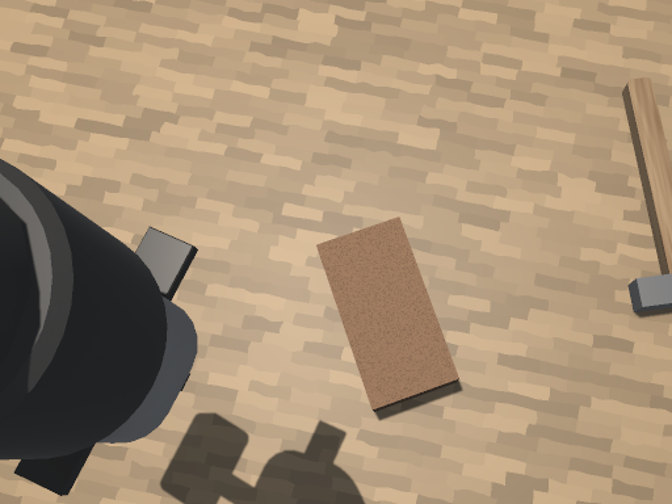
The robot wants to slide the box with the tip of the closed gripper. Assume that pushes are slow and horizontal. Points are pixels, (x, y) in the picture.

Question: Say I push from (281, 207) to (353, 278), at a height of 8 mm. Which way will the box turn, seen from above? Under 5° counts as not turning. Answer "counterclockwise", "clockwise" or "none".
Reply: none
